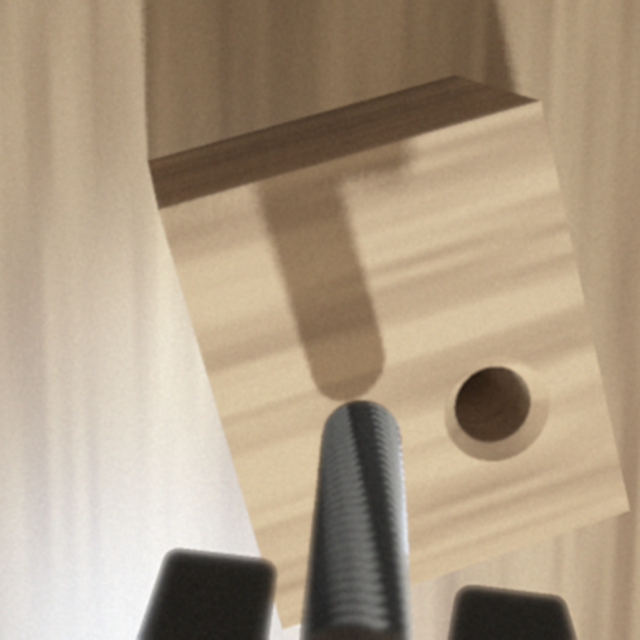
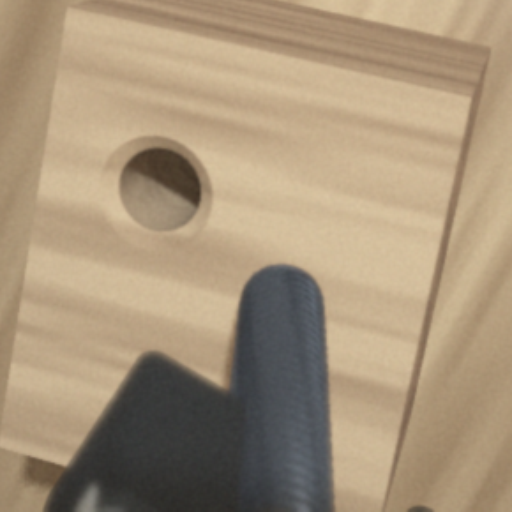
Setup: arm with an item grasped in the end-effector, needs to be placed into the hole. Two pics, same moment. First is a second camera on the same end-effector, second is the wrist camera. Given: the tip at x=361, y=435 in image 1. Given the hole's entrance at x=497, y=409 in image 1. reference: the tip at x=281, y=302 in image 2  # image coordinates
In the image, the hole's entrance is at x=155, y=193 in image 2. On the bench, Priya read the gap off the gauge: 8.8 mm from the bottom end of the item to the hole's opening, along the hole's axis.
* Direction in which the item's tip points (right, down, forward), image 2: [0.00, -0.21, 0.98]
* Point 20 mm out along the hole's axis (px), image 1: x=548, y=466
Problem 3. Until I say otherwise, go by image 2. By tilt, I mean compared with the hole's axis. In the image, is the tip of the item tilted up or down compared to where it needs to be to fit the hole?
up
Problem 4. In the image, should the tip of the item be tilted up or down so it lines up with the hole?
down
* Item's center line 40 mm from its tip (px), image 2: x=276, y=486
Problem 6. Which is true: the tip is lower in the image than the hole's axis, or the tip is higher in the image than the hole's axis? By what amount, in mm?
Lower, 9.7 mm
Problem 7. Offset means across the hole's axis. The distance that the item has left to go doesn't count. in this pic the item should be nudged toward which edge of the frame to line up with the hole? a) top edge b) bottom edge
a
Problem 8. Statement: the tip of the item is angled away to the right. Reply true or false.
false
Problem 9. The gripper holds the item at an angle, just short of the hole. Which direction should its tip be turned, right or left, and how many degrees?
Right, 11 degrees
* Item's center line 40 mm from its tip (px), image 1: x=357, y=606
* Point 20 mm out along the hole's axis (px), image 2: x=99, y=240
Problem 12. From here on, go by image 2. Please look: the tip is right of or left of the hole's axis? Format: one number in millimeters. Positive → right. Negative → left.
+17.8
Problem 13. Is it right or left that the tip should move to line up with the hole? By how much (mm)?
Left, 17.8 mm
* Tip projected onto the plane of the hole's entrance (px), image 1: x=347, y=411
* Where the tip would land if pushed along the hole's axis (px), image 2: x=296, y=278
